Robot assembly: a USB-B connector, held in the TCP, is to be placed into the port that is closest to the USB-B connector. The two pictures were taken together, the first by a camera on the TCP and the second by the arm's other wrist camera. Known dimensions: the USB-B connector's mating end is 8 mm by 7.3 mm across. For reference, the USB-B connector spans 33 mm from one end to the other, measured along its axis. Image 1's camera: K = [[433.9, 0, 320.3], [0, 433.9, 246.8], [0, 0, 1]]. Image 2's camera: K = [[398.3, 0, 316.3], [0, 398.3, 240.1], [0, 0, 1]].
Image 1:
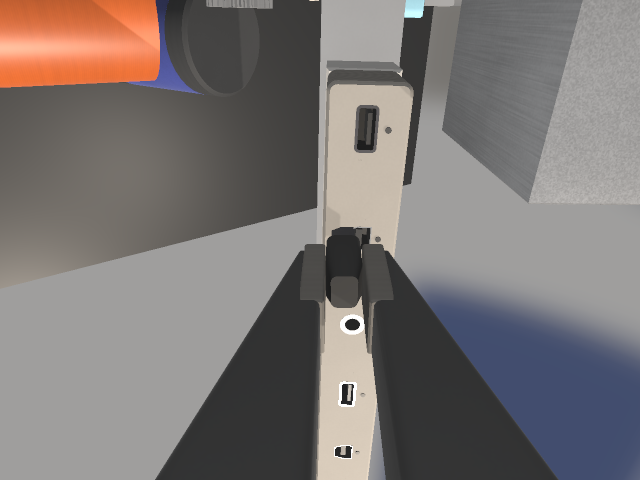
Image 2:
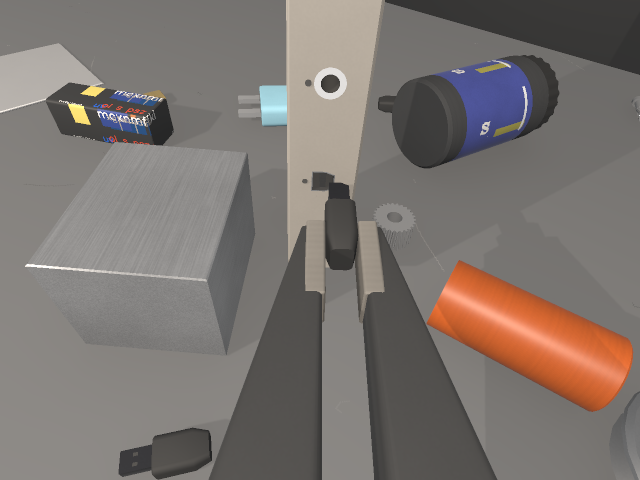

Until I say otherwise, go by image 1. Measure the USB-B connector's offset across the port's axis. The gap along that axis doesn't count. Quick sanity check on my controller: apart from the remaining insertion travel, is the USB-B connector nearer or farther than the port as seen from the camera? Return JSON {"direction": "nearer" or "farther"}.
{"direction": "nearer"}
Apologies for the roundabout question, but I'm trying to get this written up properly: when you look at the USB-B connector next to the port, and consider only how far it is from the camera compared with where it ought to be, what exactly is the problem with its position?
It's too close to the camera
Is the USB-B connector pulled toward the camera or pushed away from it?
pulled
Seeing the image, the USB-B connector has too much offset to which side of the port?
The left
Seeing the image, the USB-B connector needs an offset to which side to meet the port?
The right
